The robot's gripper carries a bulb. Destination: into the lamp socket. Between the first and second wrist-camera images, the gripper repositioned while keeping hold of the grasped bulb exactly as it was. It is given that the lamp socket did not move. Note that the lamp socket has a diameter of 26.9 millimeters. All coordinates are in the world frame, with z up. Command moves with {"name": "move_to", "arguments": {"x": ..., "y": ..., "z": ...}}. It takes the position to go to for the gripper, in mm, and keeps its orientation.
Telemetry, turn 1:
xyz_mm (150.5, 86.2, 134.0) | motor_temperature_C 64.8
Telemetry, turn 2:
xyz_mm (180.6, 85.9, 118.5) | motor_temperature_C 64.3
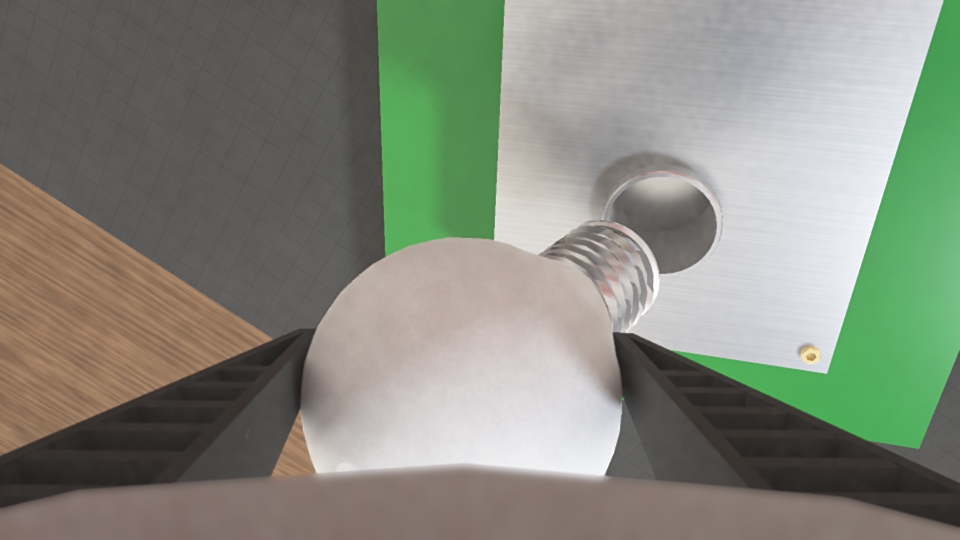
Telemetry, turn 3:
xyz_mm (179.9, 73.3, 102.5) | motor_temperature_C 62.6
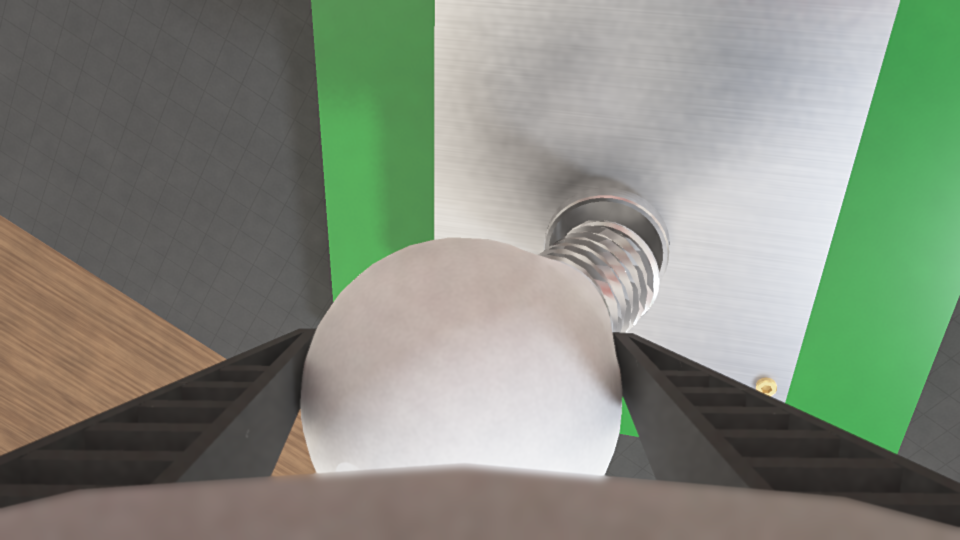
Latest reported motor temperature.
62.6 C

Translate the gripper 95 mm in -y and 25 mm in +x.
{"name": "move_to", "arguments": {"x": 204.9, "y": -21.7, "z": 102.5}}

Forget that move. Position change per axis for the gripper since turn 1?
(29.4, -12.9, -31.5)

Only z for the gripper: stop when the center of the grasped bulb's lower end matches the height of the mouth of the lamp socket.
{"name": "move_to", "arguments": {"x": 179.9, "y": 73.3, "z": 98.0}}
